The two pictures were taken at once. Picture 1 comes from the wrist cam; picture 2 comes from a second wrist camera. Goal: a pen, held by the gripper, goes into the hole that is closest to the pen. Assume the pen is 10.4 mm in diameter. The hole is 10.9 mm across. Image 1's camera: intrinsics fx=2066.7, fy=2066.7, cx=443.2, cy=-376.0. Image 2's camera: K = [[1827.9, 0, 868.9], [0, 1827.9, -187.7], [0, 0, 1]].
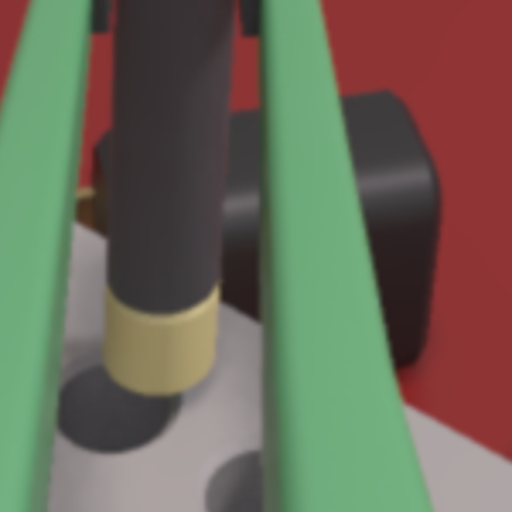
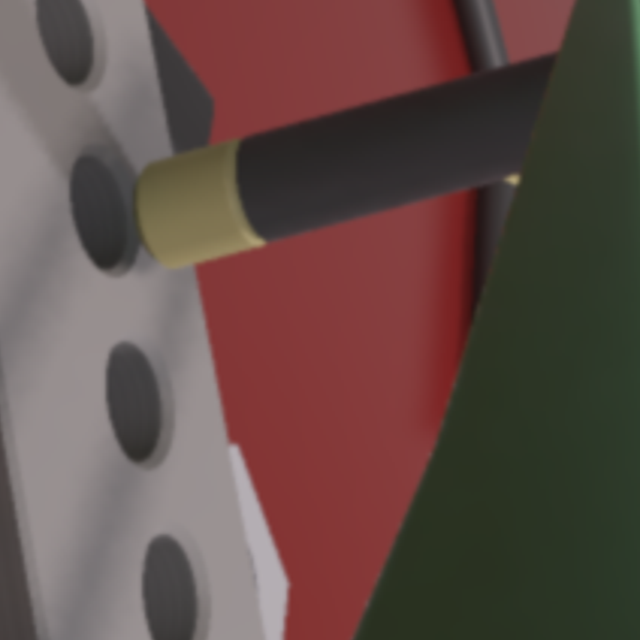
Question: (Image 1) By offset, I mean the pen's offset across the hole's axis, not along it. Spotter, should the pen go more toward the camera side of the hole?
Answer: Yes

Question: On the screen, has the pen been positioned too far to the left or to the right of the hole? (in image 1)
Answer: It has been positioned too far to the right.

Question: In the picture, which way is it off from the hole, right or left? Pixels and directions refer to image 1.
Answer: right

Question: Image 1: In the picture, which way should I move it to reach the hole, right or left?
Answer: left
